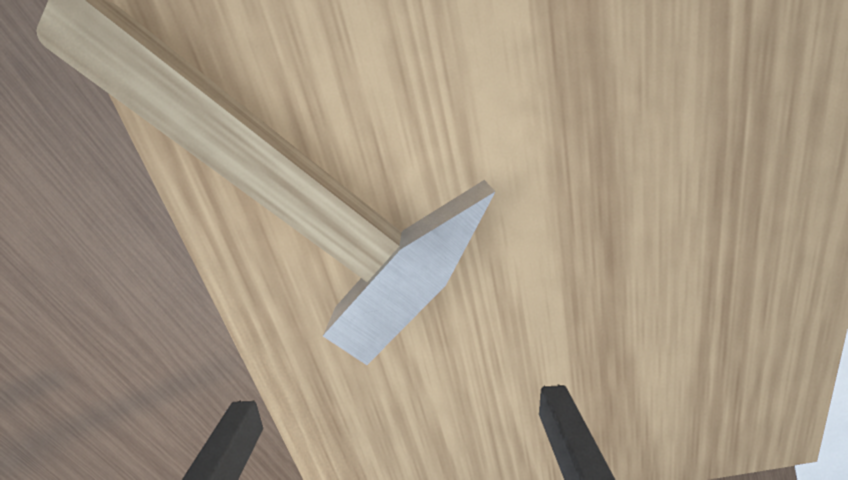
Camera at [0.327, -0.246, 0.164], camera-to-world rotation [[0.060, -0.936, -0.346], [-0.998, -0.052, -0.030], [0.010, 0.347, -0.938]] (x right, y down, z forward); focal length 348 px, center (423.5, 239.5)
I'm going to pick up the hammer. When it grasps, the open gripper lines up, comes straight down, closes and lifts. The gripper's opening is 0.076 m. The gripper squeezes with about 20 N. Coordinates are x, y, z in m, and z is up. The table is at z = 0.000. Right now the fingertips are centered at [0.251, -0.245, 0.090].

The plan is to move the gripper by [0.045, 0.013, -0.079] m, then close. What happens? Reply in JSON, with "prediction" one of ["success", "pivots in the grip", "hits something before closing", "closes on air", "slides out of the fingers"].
{"prediction": "hits something before closing"}
